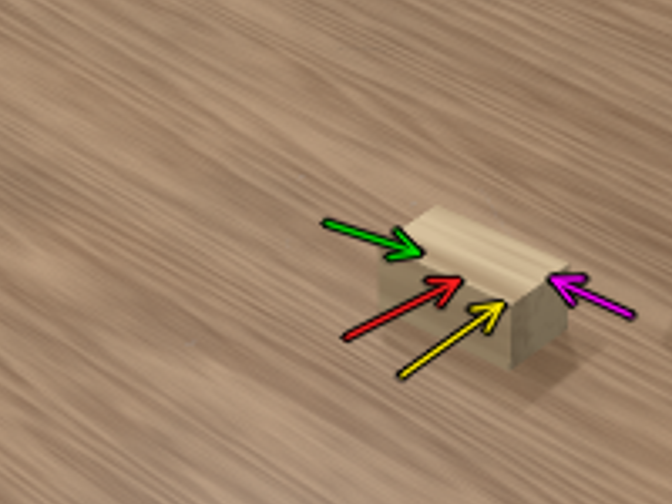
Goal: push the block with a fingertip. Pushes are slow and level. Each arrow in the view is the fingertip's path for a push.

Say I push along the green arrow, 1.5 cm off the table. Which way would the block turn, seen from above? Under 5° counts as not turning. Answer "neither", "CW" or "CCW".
neither
